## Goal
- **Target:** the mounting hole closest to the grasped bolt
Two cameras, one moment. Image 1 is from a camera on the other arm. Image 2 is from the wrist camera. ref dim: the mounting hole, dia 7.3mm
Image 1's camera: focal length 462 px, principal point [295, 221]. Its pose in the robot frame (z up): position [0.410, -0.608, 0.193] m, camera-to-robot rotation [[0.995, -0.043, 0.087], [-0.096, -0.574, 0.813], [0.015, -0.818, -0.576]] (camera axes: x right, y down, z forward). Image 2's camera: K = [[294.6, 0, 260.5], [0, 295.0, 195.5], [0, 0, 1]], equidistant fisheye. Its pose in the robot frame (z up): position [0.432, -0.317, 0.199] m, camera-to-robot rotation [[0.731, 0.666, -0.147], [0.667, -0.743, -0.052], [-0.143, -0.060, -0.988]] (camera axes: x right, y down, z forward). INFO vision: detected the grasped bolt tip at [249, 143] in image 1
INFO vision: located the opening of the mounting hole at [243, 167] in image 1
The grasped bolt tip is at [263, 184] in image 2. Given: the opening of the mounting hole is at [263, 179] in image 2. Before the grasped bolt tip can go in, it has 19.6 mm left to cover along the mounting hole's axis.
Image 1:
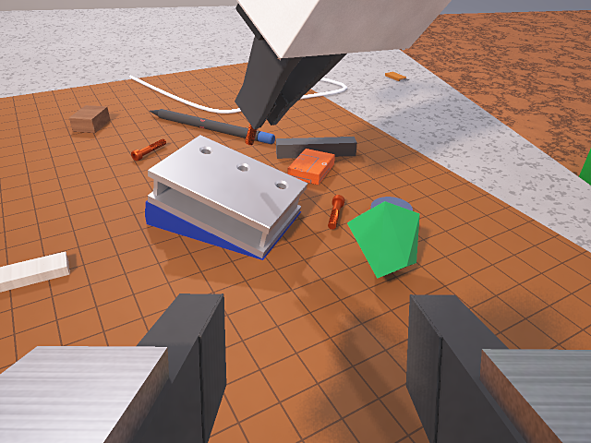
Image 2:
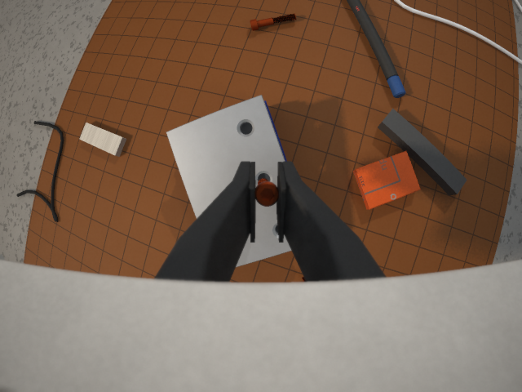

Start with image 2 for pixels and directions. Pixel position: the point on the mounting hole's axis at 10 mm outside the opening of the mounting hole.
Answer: [262, 181]
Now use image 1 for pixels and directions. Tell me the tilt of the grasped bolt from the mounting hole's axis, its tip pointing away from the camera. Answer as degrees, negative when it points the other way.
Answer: -4
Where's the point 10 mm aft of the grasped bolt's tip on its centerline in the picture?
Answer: [252, 130]
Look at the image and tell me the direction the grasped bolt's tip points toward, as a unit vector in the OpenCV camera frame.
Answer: [-0.28, 0.78, 0.56]
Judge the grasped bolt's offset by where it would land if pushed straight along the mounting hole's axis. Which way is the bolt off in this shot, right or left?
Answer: It's off to the right.
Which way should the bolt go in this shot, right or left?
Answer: It should go left.
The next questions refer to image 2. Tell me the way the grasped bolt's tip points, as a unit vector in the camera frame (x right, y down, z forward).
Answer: [-0.03, -0.15, 0.99]
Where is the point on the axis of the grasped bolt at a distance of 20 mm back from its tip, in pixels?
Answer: [265, 189]
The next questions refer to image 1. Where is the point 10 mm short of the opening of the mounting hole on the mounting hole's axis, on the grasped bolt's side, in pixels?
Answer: [245, 155]
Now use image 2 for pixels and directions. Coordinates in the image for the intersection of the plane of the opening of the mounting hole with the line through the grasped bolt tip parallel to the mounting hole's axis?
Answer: [265, 180]
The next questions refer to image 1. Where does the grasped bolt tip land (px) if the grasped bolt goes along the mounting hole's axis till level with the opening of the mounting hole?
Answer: [245, 167]
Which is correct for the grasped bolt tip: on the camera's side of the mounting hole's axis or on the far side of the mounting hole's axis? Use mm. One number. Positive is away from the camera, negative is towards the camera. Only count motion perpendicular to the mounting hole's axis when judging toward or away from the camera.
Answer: 1
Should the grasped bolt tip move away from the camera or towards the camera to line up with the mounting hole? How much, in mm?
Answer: 1 mm towards
